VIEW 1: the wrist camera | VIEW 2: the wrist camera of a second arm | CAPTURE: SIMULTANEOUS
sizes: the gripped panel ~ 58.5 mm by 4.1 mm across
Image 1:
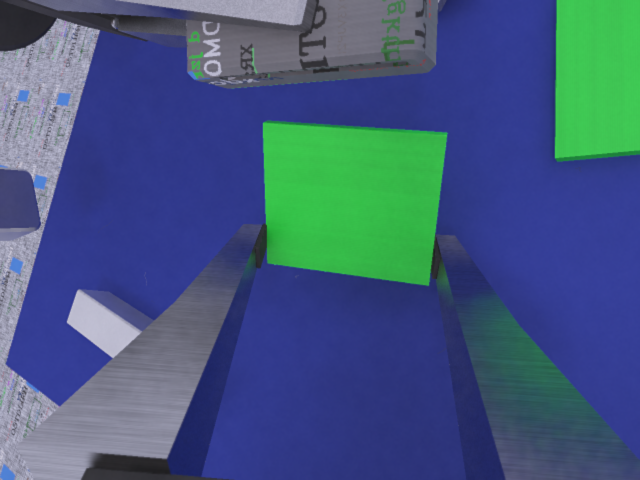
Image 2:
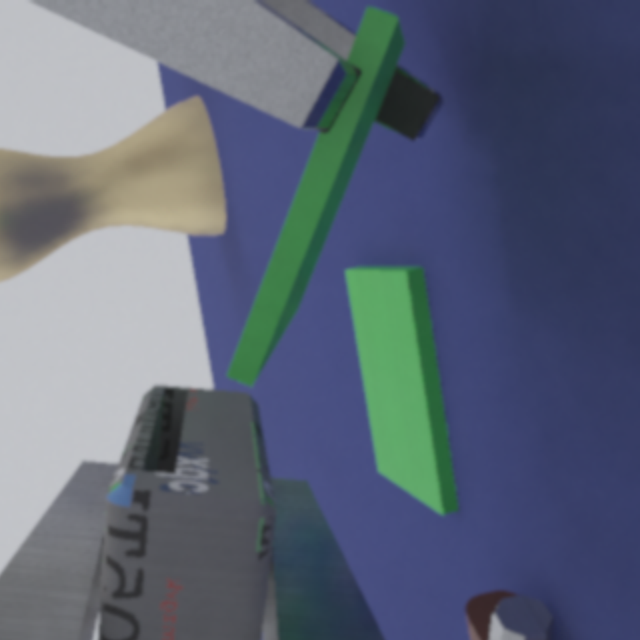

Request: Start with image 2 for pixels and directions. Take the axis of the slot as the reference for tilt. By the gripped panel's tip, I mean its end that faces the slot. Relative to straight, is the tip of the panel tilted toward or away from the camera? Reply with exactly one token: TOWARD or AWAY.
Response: AWAY
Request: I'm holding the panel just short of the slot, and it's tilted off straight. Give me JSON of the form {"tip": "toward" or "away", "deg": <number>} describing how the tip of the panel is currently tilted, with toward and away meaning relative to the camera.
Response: {"tip": "away", "deg": 7}
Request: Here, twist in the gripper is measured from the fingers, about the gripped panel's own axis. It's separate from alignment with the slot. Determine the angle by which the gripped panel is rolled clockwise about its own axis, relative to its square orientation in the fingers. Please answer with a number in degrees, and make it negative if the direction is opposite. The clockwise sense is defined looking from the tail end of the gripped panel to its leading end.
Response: -11
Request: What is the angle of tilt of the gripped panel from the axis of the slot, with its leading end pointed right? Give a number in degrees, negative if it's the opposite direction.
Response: -15
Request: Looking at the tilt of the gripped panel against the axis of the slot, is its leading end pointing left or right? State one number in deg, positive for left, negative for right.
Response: 15
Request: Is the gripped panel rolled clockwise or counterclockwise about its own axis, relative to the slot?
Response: clockwise
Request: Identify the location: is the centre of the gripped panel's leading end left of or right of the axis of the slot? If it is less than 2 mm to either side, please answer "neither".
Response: right
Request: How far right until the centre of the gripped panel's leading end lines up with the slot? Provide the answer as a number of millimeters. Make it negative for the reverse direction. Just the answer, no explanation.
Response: -15
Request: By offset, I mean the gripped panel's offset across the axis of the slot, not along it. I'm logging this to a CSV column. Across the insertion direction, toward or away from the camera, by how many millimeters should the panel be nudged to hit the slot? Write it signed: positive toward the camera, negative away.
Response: 8
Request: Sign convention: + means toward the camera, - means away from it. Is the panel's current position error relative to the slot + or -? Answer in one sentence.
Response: The error is -.
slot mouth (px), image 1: [308, 72]
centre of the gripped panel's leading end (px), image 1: [352, 127]
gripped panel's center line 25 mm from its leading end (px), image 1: [349, 202]
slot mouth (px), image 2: [168, 423]
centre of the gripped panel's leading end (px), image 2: [267, 338]
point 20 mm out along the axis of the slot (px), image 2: [178, 305]
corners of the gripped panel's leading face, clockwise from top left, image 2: [278, 303], [297, 310], [252, 387], [225, 377]
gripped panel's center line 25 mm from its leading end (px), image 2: [322, 197]
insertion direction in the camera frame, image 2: [-0.07, 0.95, 0.30]
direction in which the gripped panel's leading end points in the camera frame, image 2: [-0.31, 0.85, 0.42]
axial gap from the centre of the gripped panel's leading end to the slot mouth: 15 mm
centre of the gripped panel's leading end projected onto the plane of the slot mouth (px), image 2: [258, 420]
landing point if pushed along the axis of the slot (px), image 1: [352, 79]
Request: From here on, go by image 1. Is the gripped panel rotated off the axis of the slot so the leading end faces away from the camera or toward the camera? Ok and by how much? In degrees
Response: 16° toward
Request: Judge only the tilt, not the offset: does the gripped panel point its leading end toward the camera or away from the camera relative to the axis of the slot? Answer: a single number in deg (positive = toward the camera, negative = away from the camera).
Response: 16
